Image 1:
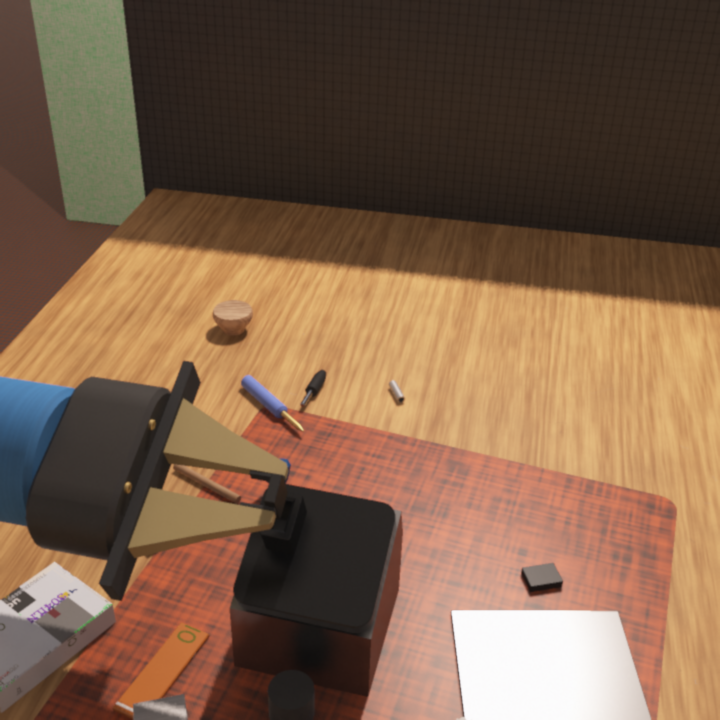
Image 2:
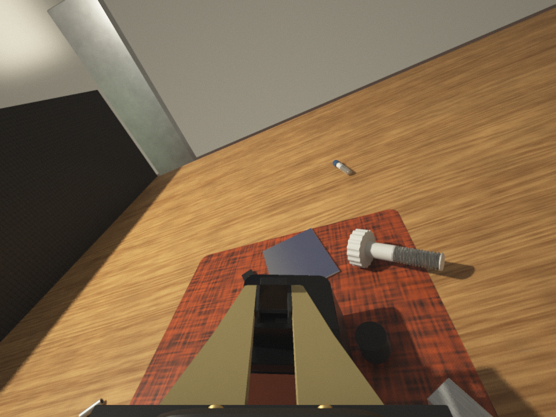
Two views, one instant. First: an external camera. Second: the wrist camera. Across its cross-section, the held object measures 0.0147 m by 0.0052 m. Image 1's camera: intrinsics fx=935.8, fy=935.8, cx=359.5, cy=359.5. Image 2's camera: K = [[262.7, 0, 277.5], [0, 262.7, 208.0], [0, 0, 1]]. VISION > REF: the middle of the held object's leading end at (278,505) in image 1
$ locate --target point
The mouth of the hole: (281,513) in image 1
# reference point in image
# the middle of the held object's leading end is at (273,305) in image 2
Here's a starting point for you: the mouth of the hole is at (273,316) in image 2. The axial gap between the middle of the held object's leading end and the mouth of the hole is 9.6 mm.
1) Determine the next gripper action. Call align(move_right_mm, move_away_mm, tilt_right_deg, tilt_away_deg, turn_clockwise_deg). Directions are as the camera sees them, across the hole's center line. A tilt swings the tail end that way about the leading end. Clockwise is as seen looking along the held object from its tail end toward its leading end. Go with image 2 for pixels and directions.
align(0.0, -0.1, -1, 0, 2)
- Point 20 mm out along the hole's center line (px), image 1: (275,495)
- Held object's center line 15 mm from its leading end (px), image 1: (274,492)
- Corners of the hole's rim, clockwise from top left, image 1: (279,497), (292,500), (283,530), (270,527)
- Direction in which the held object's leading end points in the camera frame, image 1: [0.07, 0.54, 0.84]
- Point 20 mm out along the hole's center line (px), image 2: (273,293)
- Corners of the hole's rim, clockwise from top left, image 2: (260,311), (287,312), (287,321), (259,321)
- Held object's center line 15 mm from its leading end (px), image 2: (273,287)
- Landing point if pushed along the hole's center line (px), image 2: (273,316)
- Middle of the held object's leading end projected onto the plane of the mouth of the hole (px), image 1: (281,513)
